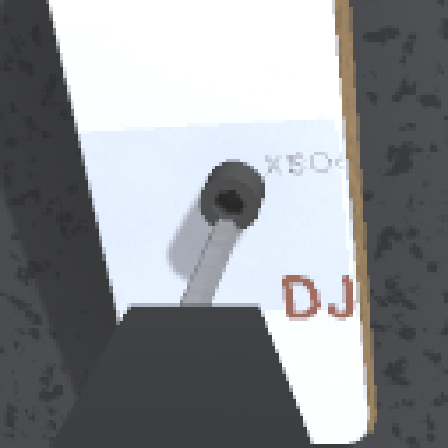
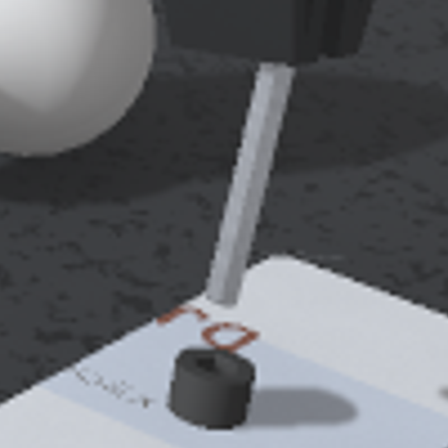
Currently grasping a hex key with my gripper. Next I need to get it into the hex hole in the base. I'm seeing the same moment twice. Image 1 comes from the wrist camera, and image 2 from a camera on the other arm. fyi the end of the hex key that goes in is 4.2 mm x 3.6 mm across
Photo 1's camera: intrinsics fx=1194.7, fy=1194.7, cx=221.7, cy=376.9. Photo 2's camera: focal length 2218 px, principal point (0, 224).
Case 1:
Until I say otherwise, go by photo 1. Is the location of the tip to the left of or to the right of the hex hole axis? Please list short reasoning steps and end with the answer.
Tip at (226, 229), hex hole at (228, 205)
Gap along the axis ≈ 7.8 mm
Pushed straight in, it lands at (235, 205)
Its miss has a component of 6.6 px to the right
Scale that way ≈ 6.52 px/mm
Offset = 6.6 / 6.52 = 1.0 mm
Answer: Right
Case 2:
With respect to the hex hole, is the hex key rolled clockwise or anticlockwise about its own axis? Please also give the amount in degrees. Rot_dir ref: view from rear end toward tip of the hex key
Can't tell exactly from this view: somewhere between 17 degrees clockwise and 17 degrees anticlockwise. I'd look again from closer, or from another side.
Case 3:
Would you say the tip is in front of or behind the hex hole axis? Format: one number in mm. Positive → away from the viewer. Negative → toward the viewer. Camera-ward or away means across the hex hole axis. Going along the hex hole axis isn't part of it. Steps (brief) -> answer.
Photo 1: tip at (226, 229), hex hole at (228, 205)
Photo 2: tip at (221, 299), hex hole at (216, 364)
Let g be the gap along the axis, d the offset away from photo 1's camera, and s the offset to the right in photo 1
s ≈ 1.0 mm
In photo 1 it looks 3.5 mm out along the axis: 0.49 g + 0.87 d = 3.5
In photo 2 it looks 7.3 mm out along the axis: 0.91 g + 0.26 d + 0.32 s = 7.3
Solving: g = 7.8 mm, d = -0.4 mm
Answer: -0.4
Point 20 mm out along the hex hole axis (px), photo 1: (202, 270)
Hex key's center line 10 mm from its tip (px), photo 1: (211, 264)
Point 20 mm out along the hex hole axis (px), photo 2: (249, 205)
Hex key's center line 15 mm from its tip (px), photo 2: (250, 179)
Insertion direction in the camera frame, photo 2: [-0.15, 0.91, 0.38]
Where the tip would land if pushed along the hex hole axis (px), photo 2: (208, 360)
